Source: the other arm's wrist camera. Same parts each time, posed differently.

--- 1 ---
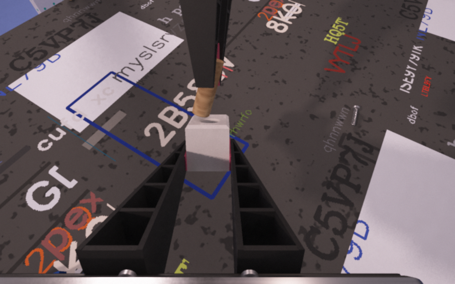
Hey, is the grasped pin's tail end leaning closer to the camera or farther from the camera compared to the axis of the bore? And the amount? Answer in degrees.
Closer, 7.6 deg
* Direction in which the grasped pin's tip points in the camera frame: [-0.28, 0.88, 0.39]

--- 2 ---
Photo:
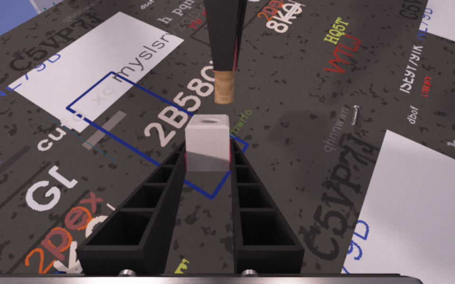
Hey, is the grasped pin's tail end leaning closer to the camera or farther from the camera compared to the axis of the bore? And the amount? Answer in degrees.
Closer, 0.3 deg
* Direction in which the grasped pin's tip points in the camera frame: [-0.01, 0.95, 0.31]

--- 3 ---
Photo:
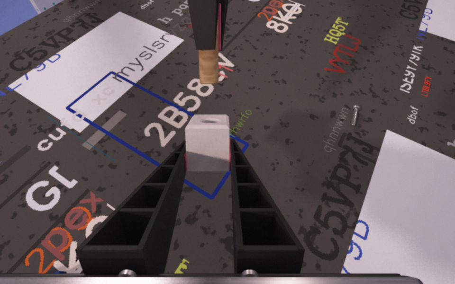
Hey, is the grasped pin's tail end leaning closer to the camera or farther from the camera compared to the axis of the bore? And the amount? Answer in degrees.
0.0 deg
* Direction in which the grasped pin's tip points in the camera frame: [0.00, 0.95, 0.31]

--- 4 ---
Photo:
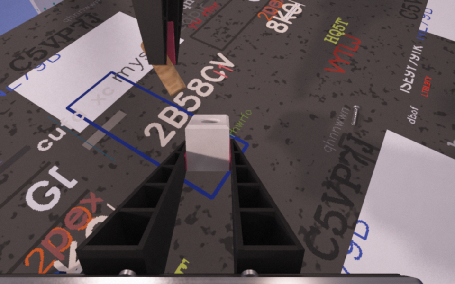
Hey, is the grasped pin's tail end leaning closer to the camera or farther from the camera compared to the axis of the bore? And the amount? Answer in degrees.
Farther, 13.5 deg
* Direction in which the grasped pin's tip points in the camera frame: [0.51, 0.85, 0.12]

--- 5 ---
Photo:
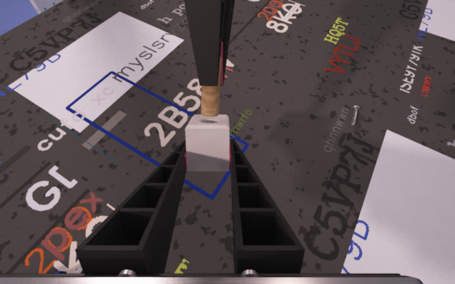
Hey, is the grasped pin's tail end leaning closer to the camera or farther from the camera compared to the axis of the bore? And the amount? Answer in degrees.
Farther, 0.7 deg
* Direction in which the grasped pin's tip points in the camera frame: [-0.06, 0.96, 0.29]

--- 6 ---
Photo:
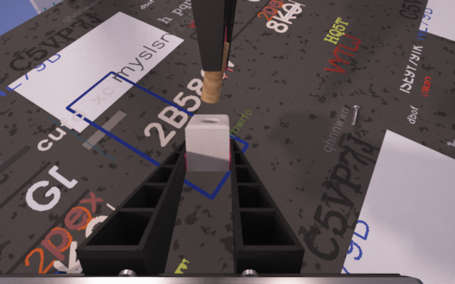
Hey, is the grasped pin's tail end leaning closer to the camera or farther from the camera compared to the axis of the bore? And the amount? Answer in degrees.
Closer, 4.9 deg
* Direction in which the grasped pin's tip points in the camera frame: [-0.19, 0.91, 0.37]

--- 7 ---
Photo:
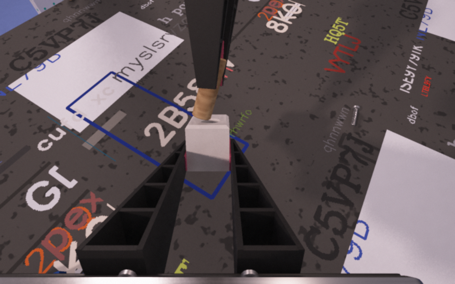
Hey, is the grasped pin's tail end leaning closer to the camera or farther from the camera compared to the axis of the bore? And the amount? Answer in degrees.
Closer, 3.6 deg
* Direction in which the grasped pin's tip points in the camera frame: [-0.28, 0.90, 0.33]

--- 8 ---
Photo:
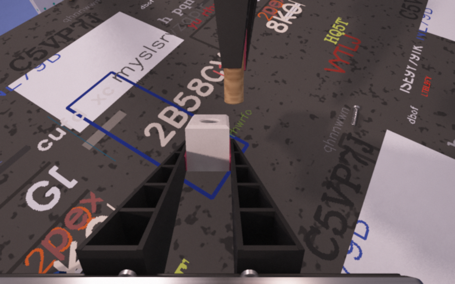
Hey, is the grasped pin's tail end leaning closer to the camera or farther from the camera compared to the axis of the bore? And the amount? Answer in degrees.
Closer, 6.0 deg
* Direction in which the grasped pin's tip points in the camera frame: [0.02, 0.91, 0.40]
